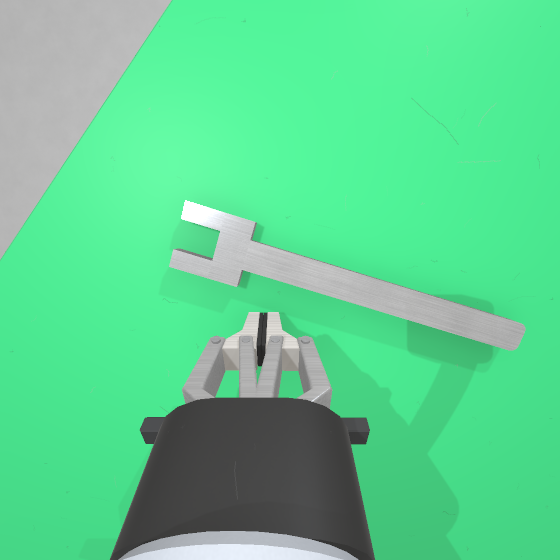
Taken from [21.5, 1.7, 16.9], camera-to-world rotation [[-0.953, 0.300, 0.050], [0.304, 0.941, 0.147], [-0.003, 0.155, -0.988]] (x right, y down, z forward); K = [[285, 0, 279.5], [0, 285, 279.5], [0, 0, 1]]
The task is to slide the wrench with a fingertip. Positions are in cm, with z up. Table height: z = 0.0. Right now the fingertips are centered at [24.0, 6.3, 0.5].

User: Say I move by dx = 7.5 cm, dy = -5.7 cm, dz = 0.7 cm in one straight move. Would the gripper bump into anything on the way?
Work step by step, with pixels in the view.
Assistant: Path of the gripper's tip: [264, 322] to [103, 272]
Height above the table: 0.5 cm to 1.2 cm
Nothing is in the way.
Answer: No.

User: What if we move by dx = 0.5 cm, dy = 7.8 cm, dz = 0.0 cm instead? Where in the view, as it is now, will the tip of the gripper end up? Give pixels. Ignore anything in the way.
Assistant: [294, 438]

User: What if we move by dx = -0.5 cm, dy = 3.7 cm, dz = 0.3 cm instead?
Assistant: [291, 378]

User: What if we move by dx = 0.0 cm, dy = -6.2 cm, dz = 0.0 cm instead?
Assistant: [229, 221]

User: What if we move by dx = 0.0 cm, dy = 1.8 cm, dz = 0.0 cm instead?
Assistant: [273, 350]
